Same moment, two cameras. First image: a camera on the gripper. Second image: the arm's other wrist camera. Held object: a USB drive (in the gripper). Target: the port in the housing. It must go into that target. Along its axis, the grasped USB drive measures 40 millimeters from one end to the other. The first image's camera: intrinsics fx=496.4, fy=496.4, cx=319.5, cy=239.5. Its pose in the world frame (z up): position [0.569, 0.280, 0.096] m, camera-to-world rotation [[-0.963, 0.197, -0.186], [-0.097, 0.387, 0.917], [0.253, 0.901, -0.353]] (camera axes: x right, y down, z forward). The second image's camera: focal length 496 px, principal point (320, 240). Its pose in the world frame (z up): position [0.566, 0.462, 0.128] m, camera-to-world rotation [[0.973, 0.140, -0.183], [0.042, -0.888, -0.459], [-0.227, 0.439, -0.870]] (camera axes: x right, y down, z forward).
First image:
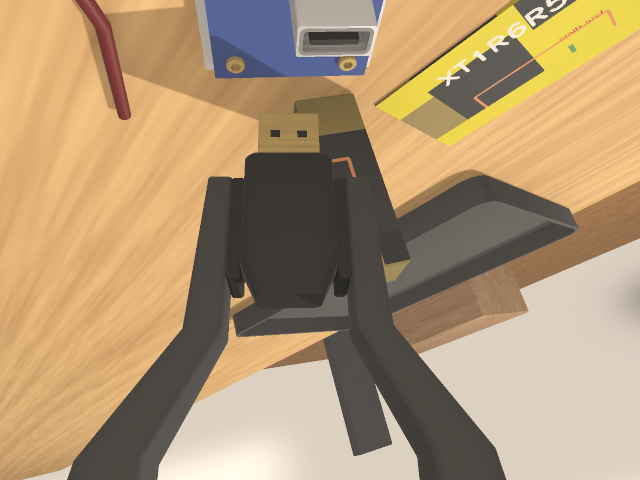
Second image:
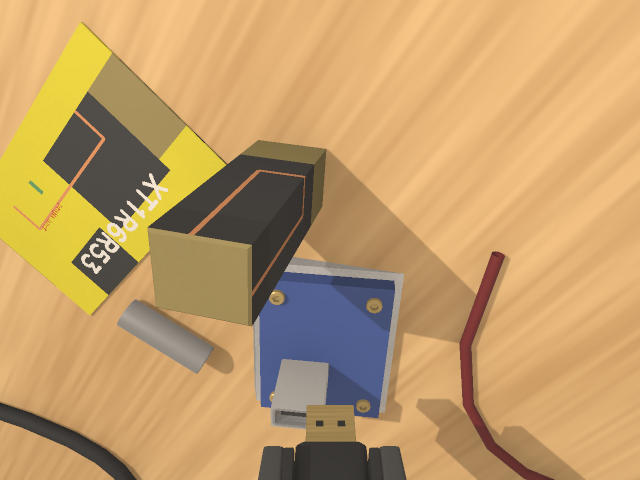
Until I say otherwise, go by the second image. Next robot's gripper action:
Tilt the USB drive's rear end 6° left and 6° towards the camera, pivoting on its leading end. Twist it 2° clockwise, as seen from its rear end. Shift the USB drive 8.5 mm left and 13.6 mm away from the camera. Then slide it straight in.
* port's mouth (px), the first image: (335, 41)
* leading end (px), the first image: (288, 119)
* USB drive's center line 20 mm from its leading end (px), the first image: (289, 200)
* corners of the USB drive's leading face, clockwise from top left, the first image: (258, 111), (318, 112), (317, 127), (260, 127)
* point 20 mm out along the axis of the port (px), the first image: (350, 129)
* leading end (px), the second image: (330, 409)
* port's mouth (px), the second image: (297, 419)
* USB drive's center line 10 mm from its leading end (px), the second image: (330, 444)
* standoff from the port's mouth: 8.0 mm
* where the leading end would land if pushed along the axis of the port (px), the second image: (332, 387)
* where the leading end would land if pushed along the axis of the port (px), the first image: (285, 88)
